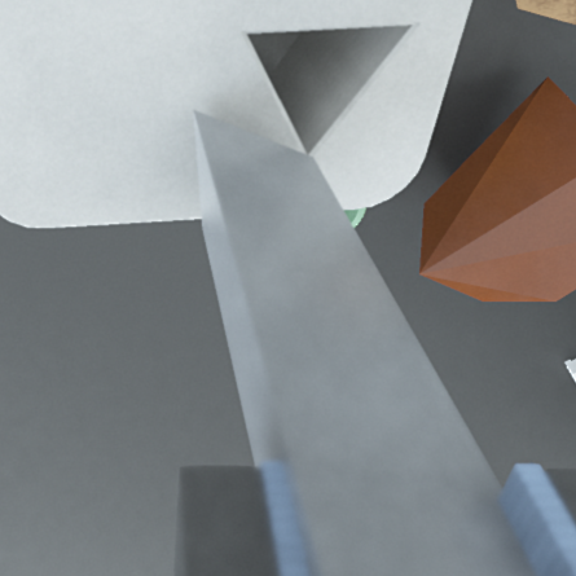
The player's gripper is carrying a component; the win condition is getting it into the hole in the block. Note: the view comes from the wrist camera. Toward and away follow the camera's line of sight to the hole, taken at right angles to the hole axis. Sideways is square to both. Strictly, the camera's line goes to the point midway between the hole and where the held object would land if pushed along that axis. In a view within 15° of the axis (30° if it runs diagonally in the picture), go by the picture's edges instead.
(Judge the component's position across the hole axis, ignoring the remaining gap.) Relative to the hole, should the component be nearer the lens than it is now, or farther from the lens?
Nearer

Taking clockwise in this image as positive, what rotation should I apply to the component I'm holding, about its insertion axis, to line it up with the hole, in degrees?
-24°

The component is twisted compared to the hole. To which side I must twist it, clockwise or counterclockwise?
Counterclockwise

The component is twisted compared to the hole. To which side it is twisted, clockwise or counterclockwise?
Clockwise

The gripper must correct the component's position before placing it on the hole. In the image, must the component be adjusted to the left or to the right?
To the right

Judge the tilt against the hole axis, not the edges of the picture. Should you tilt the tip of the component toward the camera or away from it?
toward
